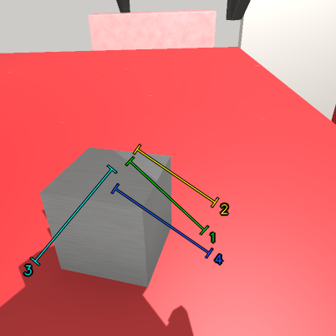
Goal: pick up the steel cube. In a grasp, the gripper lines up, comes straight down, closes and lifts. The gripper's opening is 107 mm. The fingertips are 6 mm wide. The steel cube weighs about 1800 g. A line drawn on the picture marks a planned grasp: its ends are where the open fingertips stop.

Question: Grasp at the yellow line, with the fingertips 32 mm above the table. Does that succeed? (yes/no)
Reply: no
